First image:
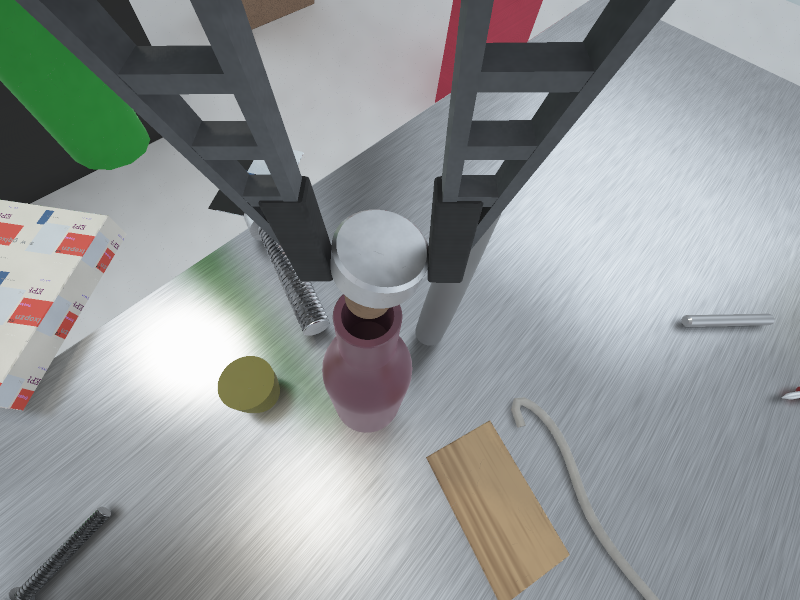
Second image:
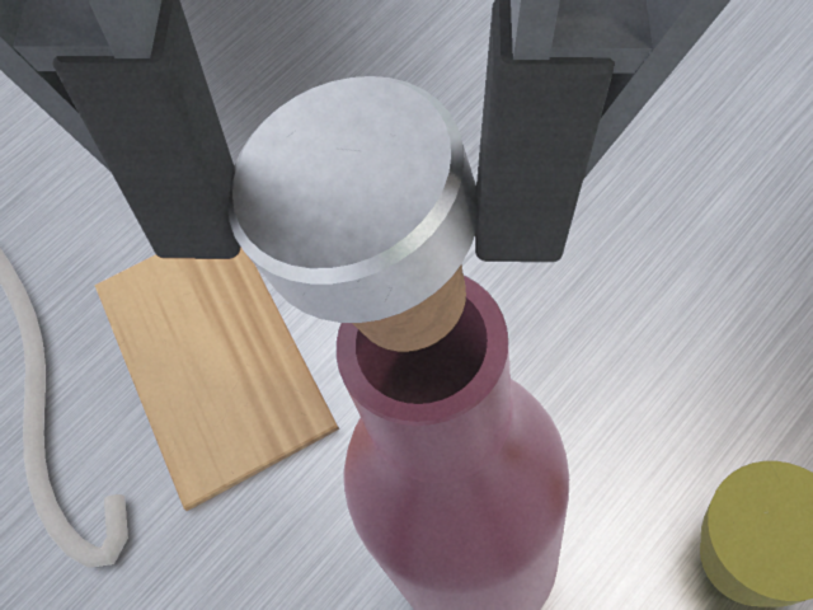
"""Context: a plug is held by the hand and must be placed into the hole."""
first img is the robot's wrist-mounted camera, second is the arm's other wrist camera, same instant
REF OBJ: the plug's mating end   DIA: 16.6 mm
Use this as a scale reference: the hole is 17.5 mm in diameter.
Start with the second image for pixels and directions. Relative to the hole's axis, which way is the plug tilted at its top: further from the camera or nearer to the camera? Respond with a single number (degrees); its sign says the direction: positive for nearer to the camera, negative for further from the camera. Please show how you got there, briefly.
Tip at (409, 298)
20 mm back along its center line: (360, 208)
If it were straight, that would be at (385, 206)
The difference has a component of 5.3 px further from the camera
At about 8.37 px/mm, that's 5.3 / 8.37 = 0.6 mm
Its top leans asin(0.6 / 20) = 2° that way, so its tip points nearer to the camera
So: -2
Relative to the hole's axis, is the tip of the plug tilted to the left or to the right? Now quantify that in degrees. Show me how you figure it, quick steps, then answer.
Tip at (409, 298)
20 mm back along its center line: (360, 208)
If it were straight, that would be at (385, 206)
The difference has a component of 24.6 px to the left
At about 10.07 px/mm, that's 24.6 / 10.07 = 2.4 mm
Its top leans asin(2.4 / 20) = 7° that way, so its tip points to the right
So: Right, 7°
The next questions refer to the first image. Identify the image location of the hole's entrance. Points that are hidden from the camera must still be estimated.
(367, 314)
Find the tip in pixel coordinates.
(367, 297)
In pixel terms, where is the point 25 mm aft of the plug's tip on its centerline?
(381, 251)
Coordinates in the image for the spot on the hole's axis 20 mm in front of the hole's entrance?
(367, 285)
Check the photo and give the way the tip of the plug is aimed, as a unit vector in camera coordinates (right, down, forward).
[-0.21, 0.43, 0.88]
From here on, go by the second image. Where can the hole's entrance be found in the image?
(420, 341)
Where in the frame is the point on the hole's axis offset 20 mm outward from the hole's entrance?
(401, 267)
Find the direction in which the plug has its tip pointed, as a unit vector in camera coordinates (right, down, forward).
[0.25, 0.44, 0.86]
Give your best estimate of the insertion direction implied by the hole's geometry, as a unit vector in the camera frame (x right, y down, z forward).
[0.12, 0.45, 0.89]
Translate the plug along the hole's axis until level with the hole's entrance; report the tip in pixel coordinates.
(420, 341)
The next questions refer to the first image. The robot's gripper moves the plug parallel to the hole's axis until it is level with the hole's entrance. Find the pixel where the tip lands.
(367, 314)
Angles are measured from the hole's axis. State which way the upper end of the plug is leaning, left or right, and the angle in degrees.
Right, 7 degrees
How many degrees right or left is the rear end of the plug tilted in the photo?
7° right.
